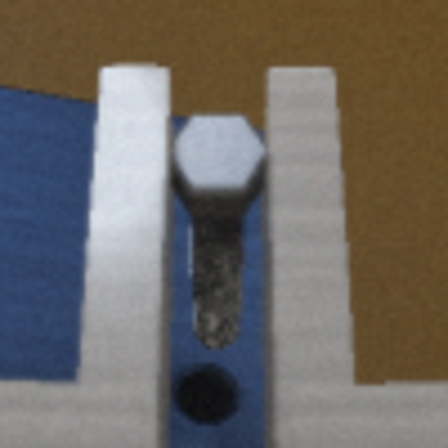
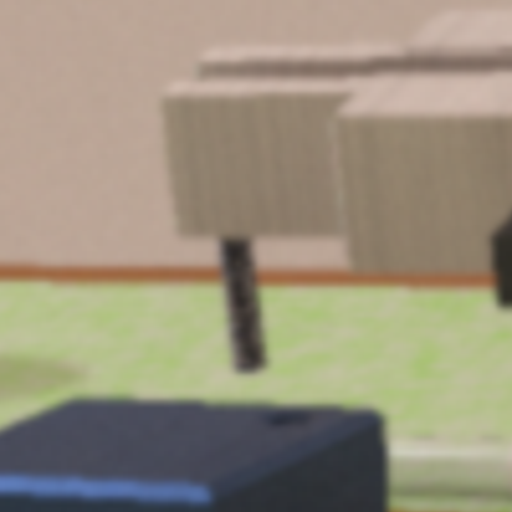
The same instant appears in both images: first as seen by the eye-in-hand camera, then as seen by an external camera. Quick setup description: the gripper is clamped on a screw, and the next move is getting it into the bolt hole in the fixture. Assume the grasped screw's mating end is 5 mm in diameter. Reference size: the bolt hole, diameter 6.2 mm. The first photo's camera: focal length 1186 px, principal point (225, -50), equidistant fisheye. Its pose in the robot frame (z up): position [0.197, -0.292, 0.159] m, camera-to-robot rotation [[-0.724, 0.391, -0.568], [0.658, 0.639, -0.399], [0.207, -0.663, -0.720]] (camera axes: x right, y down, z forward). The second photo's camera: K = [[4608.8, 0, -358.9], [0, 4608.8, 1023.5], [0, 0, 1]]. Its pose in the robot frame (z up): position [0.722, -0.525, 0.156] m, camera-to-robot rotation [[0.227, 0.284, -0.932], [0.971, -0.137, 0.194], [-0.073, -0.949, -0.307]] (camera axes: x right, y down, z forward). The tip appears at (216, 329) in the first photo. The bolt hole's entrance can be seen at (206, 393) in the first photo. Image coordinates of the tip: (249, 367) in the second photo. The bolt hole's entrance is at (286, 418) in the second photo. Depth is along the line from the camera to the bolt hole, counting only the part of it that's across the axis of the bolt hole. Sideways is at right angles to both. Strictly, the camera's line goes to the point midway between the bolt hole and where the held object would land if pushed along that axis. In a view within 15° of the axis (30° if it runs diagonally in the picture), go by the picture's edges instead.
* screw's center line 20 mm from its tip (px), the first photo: (217, 238)
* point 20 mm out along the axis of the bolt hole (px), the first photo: (247, 319)
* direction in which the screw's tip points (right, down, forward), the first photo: [-0.01, 0.68, 0.73]
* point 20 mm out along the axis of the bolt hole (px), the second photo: (281, 268)
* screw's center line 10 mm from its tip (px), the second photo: (241, 296)
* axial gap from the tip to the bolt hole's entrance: 7 mm
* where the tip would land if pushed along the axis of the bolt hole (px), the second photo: (251, 417)
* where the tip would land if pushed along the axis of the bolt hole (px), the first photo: (204, 353)
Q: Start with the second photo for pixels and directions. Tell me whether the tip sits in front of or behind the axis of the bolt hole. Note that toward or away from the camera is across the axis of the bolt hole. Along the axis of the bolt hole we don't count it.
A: behind
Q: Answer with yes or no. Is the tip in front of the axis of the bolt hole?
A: no
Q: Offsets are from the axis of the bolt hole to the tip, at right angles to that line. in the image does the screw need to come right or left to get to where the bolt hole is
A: right
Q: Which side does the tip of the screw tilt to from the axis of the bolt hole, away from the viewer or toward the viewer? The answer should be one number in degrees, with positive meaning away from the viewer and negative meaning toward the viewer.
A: 10
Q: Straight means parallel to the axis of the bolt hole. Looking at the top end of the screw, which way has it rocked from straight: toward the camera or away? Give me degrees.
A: Toward the camera, 10°
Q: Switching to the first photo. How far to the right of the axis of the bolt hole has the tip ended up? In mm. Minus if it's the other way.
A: -2
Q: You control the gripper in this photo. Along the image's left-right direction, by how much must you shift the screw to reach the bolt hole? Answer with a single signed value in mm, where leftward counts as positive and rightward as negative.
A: -2 mm
